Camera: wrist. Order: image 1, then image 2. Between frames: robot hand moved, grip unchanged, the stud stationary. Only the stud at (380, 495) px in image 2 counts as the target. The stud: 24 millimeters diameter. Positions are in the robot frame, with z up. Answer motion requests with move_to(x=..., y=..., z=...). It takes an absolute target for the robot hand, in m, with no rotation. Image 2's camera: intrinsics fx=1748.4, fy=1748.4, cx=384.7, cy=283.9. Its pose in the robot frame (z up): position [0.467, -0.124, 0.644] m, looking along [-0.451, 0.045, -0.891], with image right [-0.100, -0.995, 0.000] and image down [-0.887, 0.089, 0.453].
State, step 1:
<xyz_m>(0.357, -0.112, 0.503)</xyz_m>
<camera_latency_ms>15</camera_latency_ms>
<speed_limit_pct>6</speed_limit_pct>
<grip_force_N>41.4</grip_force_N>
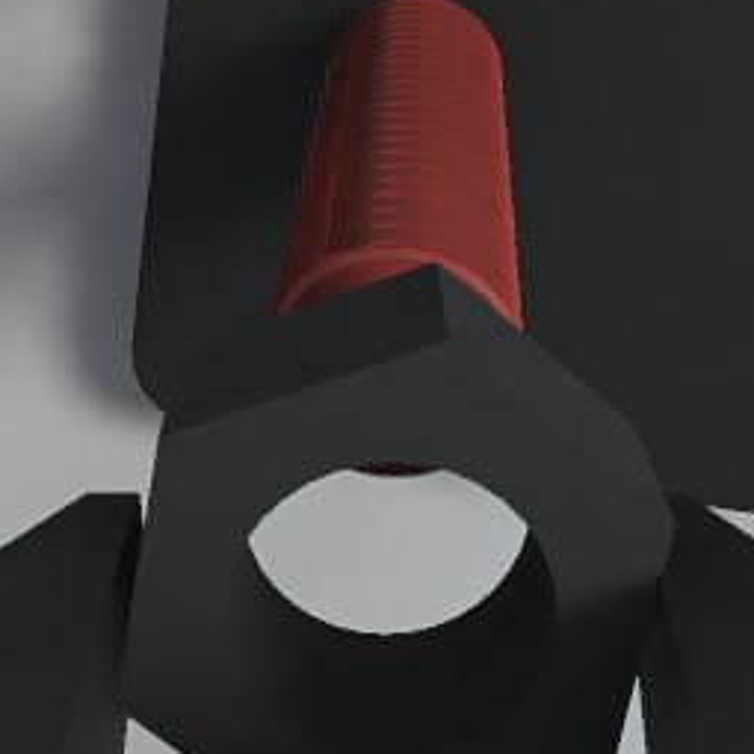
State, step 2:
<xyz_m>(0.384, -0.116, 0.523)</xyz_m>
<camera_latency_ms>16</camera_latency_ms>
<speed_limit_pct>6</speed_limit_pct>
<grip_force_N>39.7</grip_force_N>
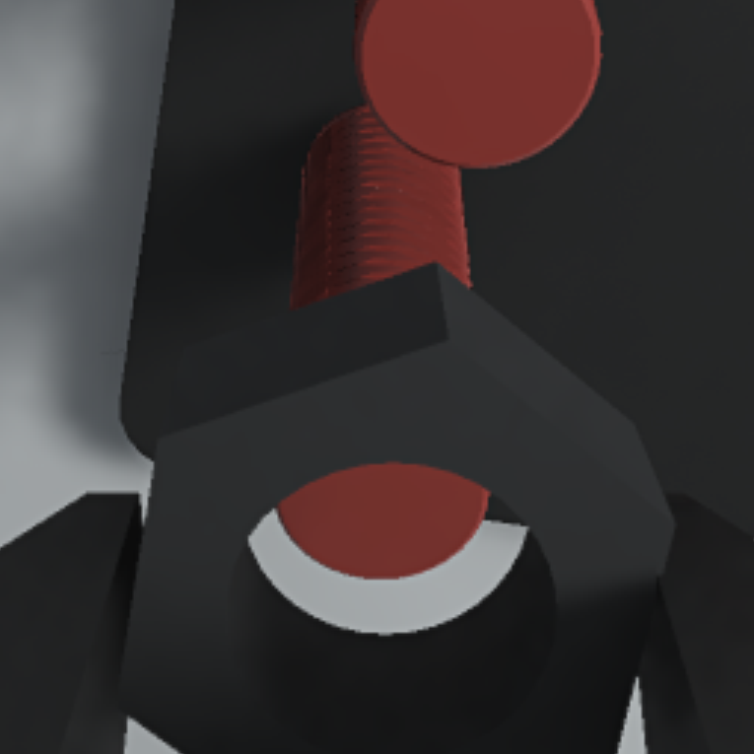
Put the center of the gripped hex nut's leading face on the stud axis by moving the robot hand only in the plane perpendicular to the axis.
move_to(x=0.365, y=-0.114, z=0.523)
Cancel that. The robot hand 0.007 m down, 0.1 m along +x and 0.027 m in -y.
move_to(x=0.484, y=-0.143, z=0.516)
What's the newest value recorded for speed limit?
6%
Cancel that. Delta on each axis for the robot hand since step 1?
(0.027, -0.004, 0.020)
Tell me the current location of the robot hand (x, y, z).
(0.384, -0.116, 0.523)
